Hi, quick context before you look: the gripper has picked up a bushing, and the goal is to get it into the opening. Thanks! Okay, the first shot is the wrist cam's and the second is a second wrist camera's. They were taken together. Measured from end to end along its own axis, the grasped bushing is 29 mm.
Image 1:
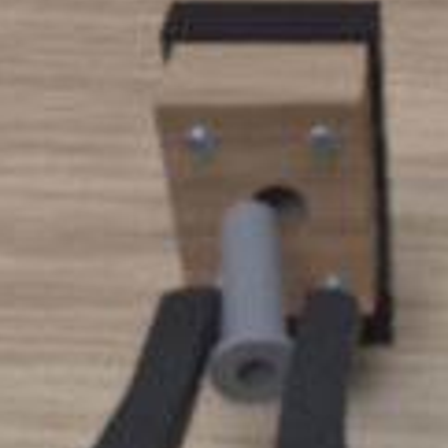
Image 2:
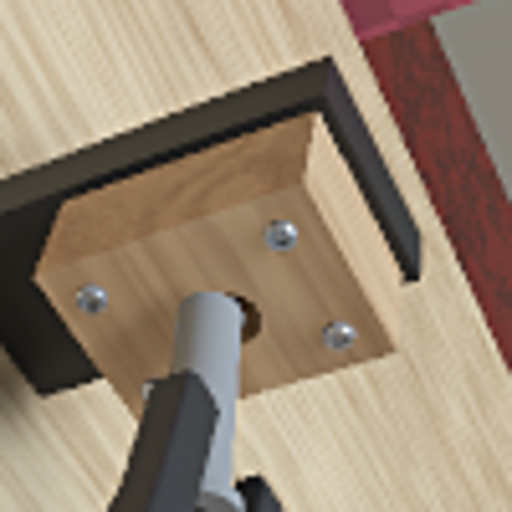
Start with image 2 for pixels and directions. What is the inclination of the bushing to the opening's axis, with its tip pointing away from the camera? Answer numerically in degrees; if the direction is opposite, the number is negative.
-7
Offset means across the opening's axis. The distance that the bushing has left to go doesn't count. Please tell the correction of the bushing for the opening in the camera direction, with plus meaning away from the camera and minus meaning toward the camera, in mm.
+3 mm
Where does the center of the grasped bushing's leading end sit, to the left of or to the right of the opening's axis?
Left
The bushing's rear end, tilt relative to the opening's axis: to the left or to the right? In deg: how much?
6° right
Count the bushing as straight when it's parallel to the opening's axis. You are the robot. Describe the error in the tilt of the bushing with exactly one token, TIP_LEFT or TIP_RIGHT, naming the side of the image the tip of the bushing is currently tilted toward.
TIP_LEFT
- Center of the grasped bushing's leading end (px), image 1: (248, 224)
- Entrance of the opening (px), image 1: (279, 209)
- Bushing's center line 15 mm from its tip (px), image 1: (252, 295)
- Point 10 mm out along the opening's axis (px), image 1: (271, 254)
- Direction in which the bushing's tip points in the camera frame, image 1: [-0.21, -0.57, 0.79]
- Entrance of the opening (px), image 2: (228, 319)
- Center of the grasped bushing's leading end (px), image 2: (209, 314)
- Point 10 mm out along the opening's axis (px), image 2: (217, 374)
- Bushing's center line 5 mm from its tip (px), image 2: (206, 346)
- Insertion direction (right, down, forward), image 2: [-0.02, -0.63, 0.78]
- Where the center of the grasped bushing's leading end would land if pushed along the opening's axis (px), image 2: (213, 297)
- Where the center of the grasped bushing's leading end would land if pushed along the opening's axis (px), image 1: (251, 210)
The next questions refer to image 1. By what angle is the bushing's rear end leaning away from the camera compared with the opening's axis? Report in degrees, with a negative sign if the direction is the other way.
-2
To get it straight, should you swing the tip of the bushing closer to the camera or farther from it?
closer
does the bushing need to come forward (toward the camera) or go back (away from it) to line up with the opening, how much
forward, 1 mm
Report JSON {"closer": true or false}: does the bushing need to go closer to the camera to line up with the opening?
{"closer": true}
